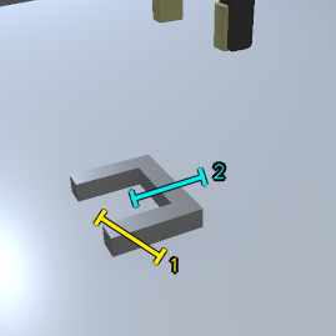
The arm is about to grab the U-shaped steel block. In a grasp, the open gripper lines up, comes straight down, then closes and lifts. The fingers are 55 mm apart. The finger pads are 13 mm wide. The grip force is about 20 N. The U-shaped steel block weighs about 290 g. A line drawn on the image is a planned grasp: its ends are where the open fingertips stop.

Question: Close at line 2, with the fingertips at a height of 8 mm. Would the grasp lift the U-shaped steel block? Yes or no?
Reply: Yes
